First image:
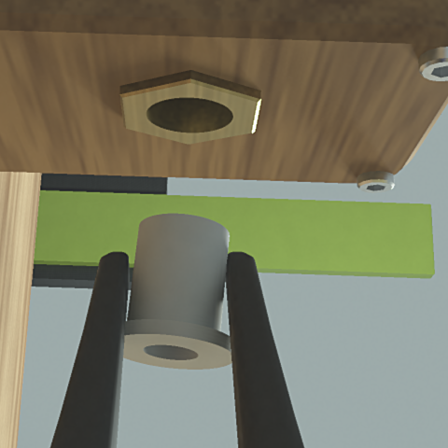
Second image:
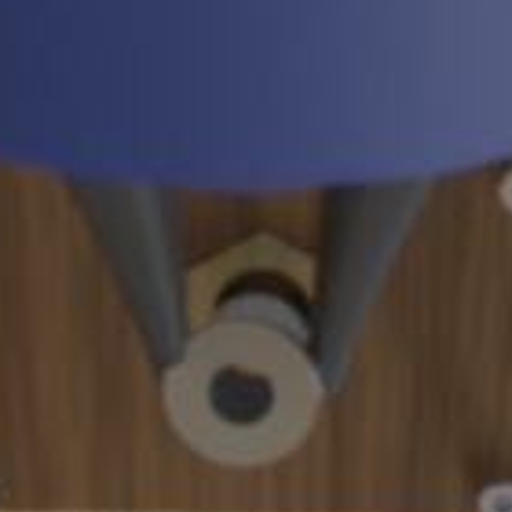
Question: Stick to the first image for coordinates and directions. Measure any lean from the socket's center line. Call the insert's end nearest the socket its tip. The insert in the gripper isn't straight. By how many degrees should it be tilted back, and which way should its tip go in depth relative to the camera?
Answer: 5°, tip toward the camera
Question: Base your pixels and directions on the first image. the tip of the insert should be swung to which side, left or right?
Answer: left
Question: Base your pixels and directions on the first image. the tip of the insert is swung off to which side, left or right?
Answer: right
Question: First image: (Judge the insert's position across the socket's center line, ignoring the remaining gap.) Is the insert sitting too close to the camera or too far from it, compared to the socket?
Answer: Too close
